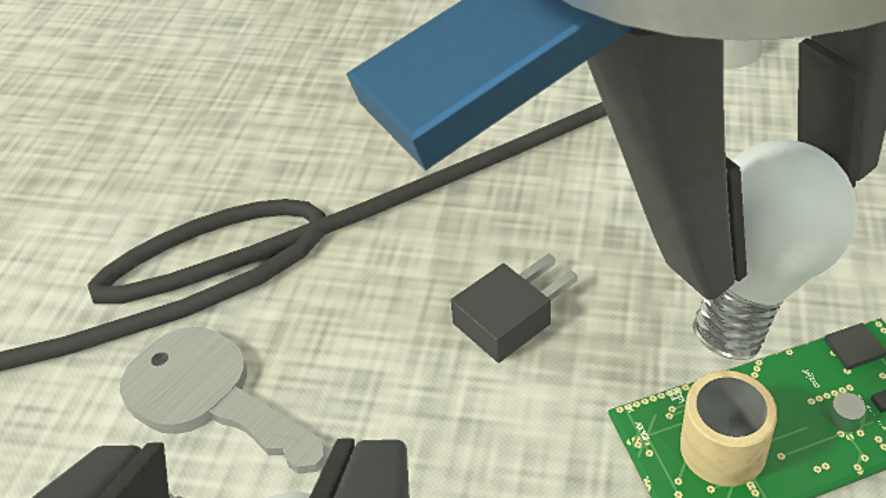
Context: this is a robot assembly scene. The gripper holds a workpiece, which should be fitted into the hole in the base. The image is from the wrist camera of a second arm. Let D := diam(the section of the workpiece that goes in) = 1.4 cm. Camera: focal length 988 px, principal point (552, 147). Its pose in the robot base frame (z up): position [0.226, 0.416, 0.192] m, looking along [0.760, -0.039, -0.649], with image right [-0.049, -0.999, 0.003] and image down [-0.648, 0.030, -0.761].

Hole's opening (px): (731, 406)
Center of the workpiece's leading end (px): (725, 337)
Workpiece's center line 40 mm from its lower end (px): (803, 163)
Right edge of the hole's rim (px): (767, 414)
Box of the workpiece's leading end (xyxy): [692, 314, 758, 361]

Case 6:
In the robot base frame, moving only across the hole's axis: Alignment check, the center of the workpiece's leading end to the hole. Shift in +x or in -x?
-x

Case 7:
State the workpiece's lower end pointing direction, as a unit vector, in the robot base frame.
[-0.19, 0.27, -0.94]

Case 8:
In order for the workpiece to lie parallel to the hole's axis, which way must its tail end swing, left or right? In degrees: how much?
Left, 11°

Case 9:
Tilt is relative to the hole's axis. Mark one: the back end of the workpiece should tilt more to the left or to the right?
left

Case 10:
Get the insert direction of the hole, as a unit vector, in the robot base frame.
[0.00, 0.00, -1.00]

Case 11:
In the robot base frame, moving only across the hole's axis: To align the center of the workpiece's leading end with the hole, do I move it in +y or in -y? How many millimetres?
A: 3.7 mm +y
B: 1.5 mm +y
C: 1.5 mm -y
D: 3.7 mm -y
D

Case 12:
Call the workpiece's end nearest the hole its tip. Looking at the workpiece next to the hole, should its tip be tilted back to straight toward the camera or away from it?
Its tip should be tilted back away from the camera.

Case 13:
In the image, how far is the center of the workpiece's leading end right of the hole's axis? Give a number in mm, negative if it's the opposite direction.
-3.8
